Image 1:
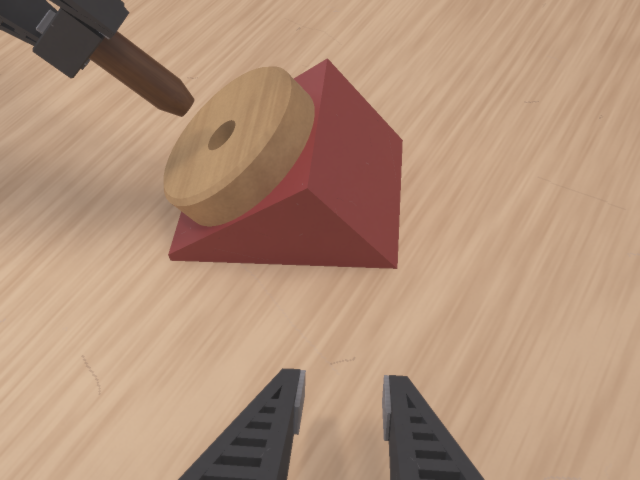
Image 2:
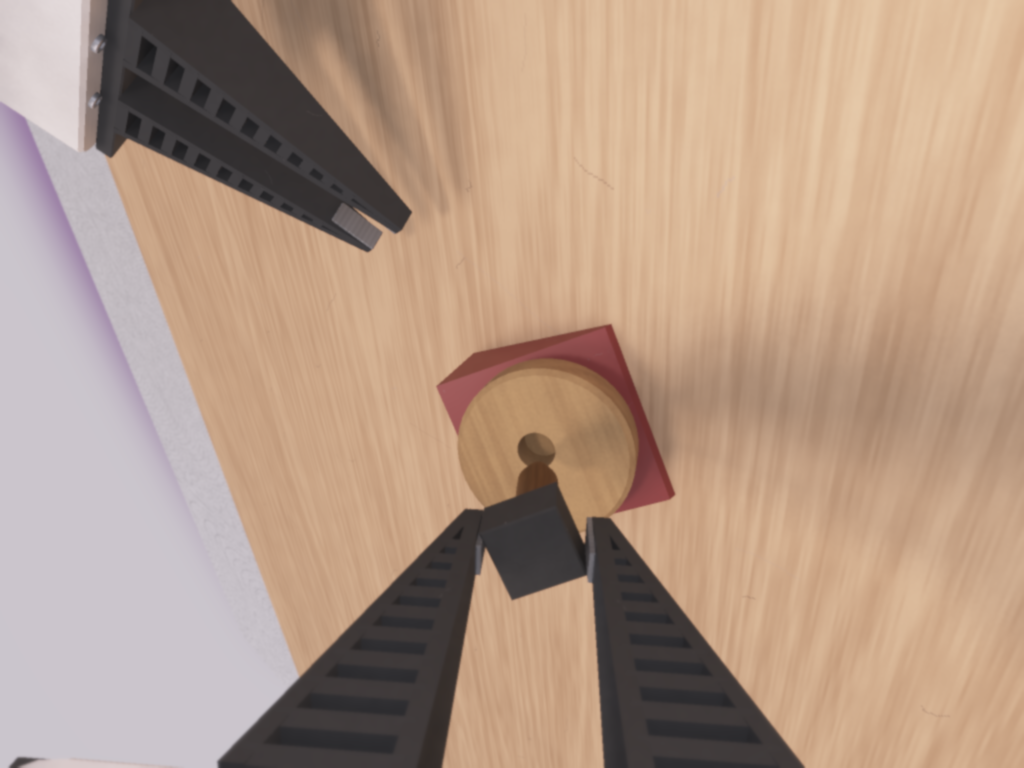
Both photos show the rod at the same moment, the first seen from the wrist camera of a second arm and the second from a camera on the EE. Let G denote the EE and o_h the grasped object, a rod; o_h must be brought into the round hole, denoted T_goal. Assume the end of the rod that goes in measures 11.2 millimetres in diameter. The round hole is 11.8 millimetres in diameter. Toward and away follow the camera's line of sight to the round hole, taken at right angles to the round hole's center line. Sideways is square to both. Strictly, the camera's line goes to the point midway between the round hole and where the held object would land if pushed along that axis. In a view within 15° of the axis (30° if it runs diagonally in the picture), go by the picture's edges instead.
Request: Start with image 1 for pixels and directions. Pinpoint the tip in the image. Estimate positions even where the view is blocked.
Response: (187, 107)
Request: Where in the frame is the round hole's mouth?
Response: (221, 135)
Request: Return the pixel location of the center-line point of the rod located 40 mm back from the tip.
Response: (70, 20)
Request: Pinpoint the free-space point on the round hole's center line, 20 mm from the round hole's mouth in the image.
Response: (173, 92)
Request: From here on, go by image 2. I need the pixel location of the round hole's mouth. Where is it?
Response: (536, 450)
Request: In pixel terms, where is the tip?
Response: (538, 472)
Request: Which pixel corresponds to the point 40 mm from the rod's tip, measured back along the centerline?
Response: (534, 546)
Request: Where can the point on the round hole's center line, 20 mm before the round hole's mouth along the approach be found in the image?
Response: (521, 478)
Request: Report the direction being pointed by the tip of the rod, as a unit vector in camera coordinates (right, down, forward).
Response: [0.06, -0.30, 0.95]
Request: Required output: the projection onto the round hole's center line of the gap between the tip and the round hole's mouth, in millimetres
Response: 13 mm
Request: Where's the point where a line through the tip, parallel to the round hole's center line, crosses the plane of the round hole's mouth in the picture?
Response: (547, 455)
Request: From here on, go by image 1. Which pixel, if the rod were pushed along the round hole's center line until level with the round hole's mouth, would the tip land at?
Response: (217, 133)
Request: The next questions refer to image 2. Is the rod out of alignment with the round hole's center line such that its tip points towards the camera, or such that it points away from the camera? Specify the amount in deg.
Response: away, 4°
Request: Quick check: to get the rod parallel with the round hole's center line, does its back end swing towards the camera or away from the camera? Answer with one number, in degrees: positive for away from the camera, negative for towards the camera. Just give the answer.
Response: 4
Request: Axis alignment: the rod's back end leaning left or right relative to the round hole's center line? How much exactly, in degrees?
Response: right, 9°
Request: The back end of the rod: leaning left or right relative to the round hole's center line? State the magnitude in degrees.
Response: right, 9°
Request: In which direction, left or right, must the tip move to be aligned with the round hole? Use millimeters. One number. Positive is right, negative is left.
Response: -3
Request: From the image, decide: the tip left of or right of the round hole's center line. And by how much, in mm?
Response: right, 3 mm
